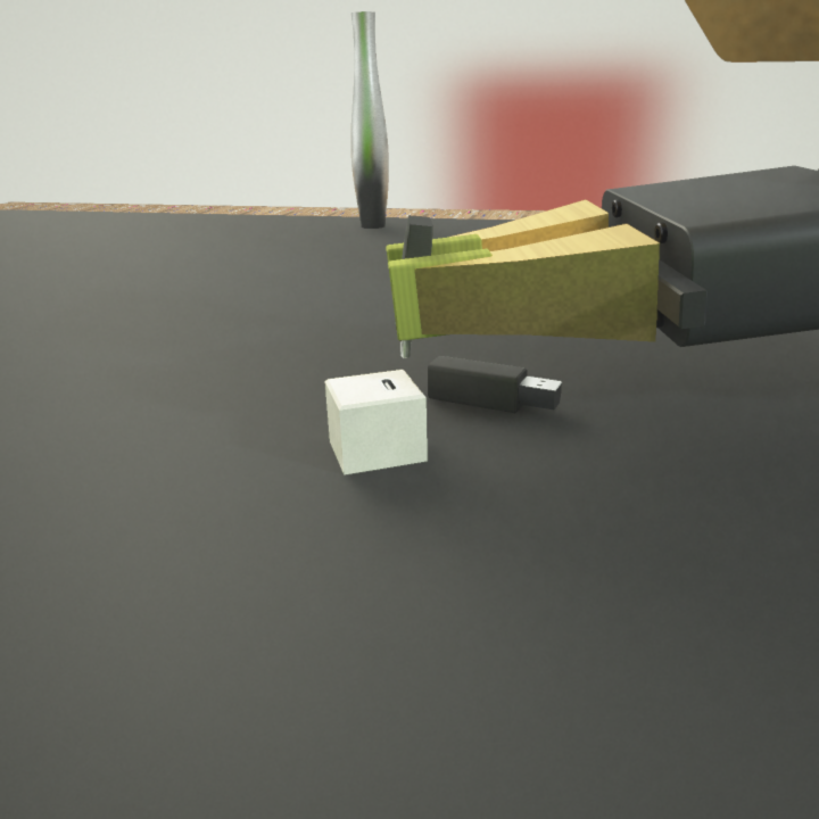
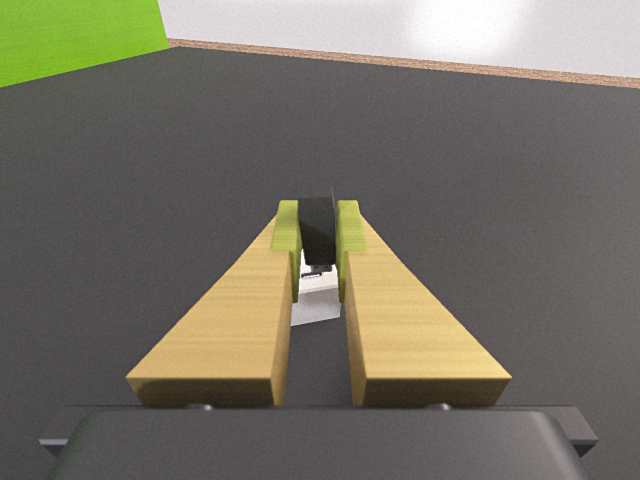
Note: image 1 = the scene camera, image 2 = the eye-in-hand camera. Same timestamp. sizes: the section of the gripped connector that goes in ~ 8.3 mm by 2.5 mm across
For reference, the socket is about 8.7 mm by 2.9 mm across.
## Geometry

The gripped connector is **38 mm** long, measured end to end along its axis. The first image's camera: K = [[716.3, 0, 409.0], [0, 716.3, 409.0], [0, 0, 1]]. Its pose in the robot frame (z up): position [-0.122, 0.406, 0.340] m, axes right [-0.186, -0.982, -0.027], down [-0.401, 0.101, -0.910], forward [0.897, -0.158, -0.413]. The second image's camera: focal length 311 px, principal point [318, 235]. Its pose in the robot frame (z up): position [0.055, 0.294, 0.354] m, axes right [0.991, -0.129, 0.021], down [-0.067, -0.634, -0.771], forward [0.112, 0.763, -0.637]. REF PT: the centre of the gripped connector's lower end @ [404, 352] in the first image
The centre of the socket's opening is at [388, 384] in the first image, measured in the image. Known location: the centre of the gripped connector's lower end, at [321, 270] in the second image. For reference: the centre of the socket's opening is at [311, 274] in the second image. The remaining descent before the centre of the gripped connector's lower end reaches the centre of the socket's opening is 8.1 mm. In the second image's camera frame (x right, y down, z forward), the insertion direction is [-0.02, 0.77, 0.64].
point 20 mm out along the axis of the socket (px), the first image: [385, 316]
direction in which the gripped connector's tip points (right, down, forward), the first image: [-0.11, 0.87, 0.48]
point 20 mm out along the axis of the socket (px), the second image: [311, 236]
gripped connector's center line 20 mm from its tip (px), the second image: [318, 233]
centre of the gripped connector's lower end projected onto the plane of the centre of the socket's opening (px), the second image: [321, 284]
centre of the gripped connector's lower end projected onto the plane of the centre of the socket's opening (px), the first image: [405, 378]
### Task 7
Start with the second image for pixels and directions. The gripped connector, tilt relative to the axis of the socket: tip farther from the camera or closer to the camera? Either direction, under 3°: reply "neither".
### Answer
farther
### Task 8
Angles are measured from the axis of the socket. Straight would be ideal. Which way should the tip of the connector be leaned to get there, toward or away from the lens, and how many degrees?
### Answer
Toward the lens, 7.8°
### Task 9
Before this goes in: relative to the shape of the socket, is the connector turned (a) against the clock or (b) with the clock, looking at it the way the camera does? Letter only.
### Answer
b
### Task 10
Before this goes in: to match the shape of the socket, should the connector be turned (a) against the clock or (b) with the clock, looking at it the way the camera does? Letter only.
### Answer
a
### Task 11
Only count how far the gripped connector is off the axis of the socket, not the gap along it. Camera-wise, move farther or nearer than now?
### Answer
Farther
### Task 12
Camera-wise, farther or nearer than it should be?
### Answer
Nearer
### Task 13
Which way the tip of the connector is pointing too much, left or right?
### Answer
It points too much to the right.
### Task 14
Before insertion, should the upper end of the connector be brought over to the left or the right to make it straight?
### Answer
right
